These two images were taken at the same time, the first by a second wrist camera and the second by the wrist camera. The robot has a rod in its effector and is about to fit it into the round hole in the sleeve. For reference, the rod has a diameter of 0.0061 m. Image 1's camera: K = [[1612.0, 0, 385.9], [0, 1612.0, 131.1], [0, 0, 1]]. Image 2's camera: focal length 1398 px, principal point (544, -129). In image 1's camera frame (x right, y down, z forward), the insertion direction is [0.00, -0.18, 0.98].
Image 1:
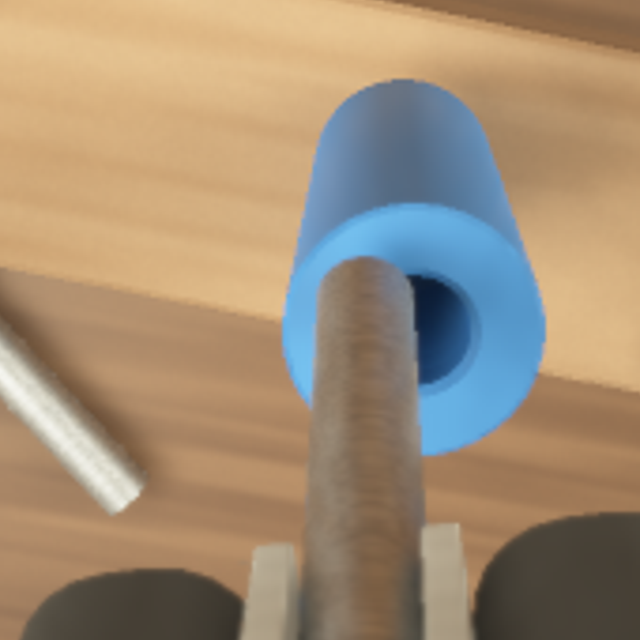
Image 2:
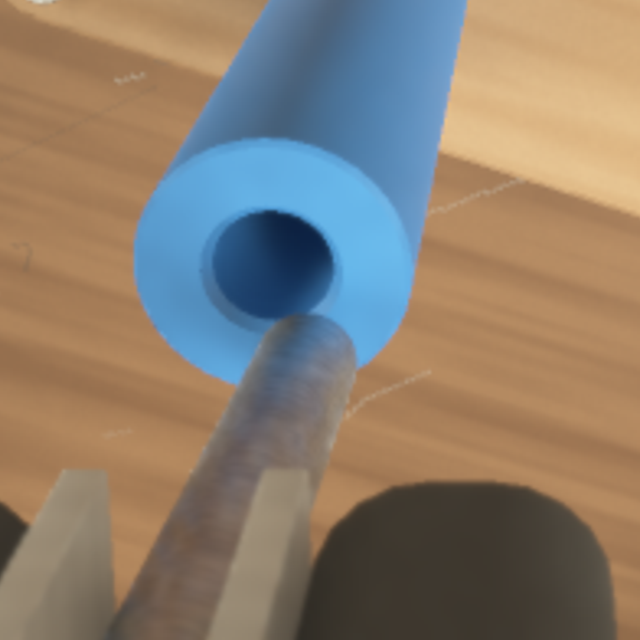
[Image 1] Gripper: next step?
Swing the rod's tail end 12 degrees towards the camera, pivoting on its tip. Shift the rod 3.1 mm right and 3.6 mm away from the camera. Then push it straight in.
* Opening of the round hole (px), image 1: (414, 333)
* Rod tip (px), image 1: (364, 299)
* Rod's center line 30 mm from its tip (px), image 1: (365, 613)
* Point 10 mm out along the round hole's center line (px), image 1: (417, 384)
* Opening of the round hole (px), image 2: (271, 271)
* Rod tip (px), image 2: (306, 363)
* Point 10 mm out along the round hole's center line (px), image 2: (234, 366)
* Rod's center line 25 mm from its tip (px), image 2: (209, 591)
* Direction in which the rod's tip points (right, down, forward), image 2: [-0.01, -0.04, 1.00]
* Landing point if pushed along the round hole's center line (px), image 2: (317, 327)
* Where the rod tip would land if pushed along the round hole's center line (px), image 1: (365, 282)
